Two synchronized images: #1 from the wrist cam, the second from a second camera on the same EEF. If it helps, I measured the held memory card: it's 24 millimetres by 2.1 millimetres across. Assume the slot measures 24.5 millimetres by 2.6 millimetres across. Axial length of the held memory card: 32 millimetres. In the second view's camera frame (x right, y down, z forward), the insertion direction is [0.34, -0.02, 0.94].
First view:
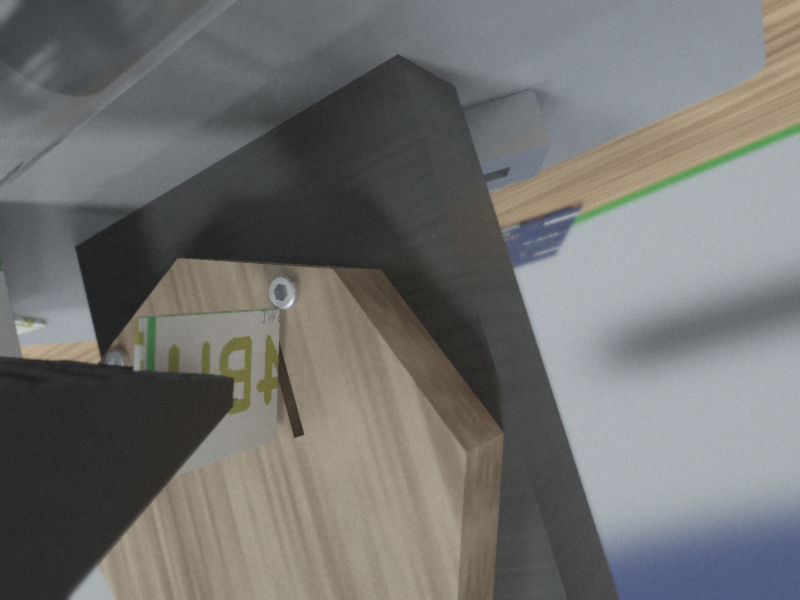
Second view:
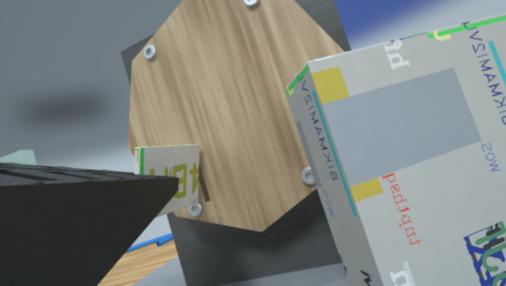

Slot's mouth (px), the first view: [282, 372]
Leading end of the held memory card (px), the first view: [273, 374]
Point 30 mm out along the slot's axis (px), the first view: [148, 397]
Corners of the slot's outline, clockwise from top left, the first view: [260, 311], [270, 307], [304, 435], [294, 438]
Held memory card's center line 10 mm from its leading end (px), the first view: [238, 381]
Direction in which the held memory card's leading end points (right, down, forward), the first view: [0.42, -0.02, 0.91]
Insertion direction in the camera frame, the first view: [0.50, -0.03, 0.86]
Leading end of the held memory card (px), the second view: [196, 173]
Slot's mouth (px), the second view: [199, 173]
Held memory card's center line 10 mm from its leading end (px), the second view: [181, 176]
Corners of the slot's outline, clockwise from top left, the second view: [188, 146], [194, 144], [210, 200], [205, 202]
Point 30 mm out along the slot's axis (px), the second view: [152, 183]
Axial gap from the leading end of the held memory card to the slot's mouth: 2.4 mm
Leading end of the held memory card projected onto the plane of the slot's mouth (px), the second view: [199, 173]
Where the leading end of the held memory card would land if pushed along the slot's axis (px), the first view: [282, 372]
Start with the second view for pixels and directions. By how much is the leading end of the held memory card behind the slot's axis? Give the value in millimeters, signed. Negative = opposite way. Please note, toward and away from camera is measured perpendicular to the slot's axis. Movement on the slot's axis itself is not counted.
0.0
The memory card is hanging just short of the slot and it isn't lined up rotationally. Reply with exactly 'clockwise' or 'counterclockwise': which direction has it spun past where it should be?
clockwise
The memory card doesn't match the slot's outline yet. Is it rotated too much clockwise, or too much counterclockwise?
It's rotated too much clockwise.
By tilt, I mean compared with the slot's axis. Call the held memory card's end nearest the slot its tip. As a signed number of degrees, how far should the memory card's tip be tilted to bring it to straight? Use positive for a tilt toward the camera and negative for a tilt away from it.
-5°
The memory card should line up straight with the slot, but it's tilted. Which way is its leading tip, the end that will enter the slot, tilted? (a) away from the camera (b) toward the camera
b
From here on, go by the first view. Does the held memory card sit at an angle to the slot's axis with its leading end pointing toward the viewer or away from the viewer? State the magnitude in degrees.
Away, 5°
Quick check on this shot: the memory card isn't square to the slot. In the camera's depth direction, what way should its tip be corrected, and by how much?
Toward the camera, 5°
